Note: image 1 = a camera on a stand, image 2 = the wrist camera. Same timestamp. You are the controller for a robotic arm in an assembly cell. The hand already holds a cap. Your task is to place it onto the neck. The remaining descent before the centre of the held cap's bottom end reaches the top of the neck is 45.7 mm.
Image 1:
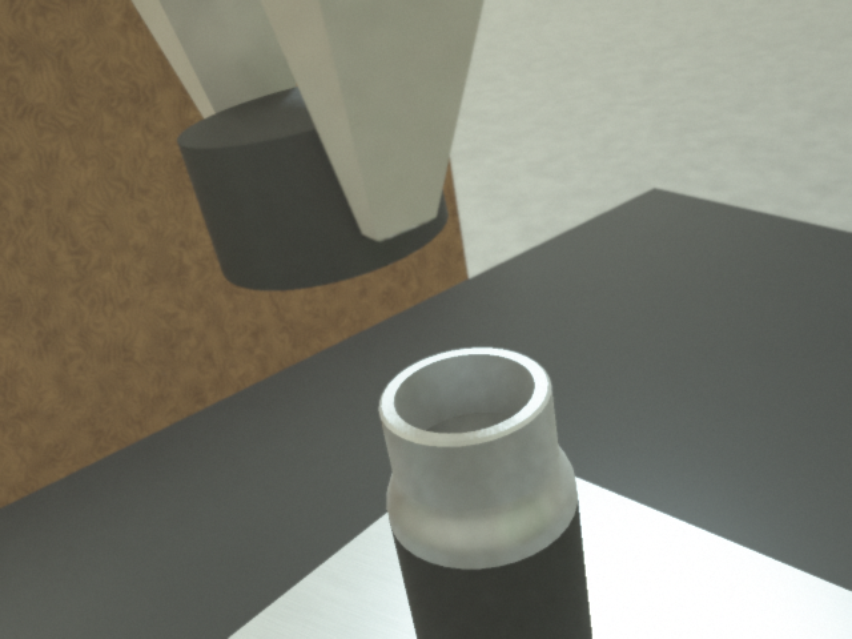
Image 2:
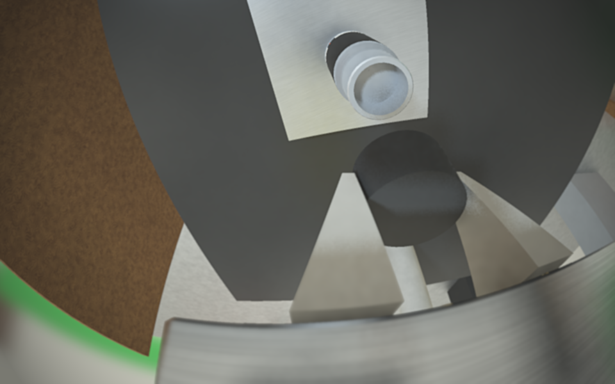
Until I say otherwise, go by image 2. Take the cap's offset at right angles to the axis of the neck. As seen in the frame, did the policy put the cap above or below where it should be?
Below
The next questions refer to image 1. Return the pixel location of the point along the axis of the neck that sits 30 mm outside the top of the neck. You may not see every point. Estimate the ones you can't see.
x=443, y=272
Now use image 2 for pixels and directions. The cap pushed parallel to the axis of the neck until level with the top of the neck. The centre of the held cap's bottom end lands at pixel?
x=375, y=124
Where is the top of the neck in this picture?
x=381, y=89
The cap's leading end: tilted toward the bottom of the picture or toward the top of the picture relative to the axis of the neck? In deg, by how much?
1° up
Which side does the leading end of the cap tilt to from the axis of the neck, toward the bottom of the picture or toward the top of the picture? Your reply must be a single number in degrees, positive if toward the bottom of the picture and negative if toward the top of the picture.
-1
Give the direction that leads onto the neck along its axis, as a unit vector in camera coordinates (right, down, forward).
[-0.04, -0.68, 0.73]
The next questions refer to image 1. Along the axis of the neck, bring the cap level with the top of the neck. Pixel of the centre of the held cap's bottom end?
x=379, y=432
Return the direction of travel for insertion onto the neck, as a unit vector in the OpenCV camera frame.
[0.16, 0.87, 0.46]
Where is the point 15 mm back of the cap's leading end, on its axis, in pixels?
x=314, y=166
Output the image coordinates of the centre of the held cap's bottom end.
x=335, y=239
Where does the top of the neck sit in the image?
x=463, y=391
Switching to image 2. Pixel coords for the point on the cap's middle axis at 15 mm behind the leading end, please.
x=408, y=194
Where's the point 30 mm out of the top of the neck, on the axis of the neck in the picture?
x=400, y=112
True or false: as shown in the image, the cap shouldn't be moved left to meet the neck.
True
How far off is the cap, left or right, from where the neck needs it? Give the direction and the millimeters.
0.9 mm left
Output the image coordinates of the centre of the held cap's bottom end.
x=399, y=171
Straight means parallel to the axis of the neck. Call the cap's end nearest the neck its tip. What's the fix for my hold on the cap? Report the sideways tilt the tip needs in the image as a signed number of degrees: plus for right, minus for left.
-4°
